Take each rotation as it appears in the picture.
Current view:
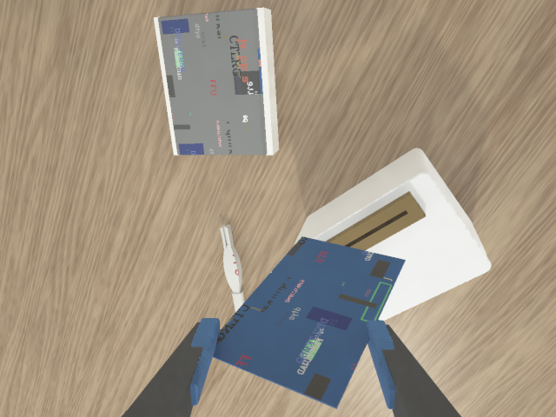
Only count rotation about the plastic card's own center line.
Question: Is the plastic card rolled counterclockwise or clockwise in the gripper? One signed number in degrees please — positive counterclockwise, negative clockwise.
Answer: 4
